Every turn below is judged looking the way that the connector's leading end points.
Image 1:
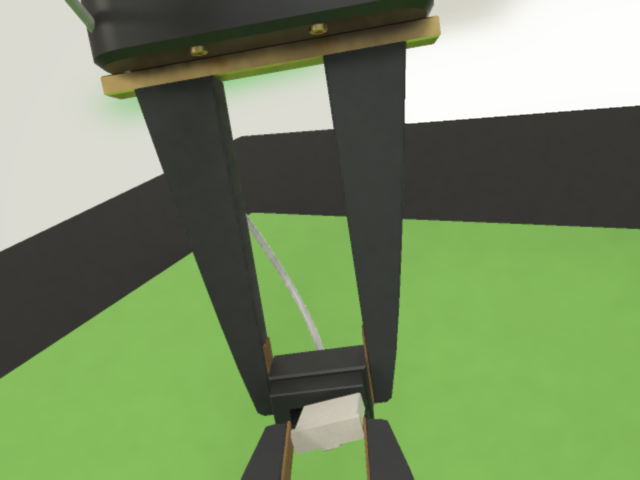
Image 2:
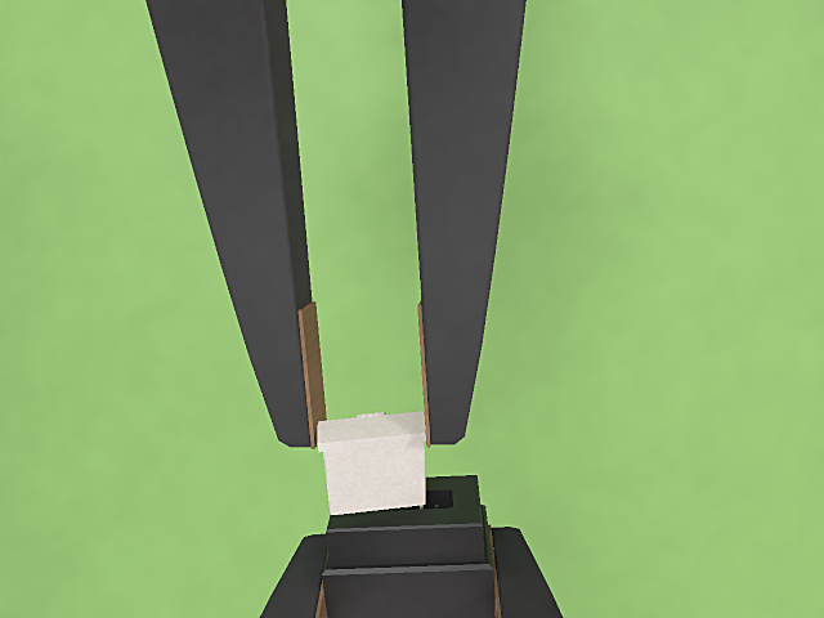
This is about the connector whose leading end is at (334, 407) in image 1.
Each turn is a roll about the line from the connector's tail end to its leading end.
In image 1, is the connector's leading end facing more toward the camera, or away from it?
Away

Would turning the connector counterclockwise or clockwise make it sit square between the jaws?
Clockwise
